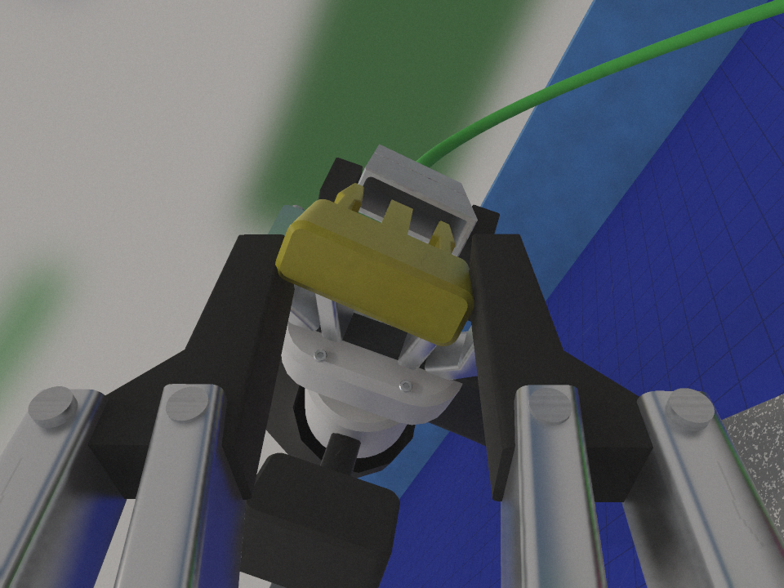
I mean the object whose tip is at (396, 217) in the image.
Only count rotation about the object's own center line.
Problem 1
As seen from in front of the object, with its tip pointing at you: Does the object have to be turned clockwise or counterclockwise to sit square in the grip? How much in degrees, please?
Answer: Clockwise, 24°
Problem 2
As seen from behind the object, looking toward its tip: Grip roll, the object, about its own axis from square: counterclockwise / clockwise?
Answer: Clockwise
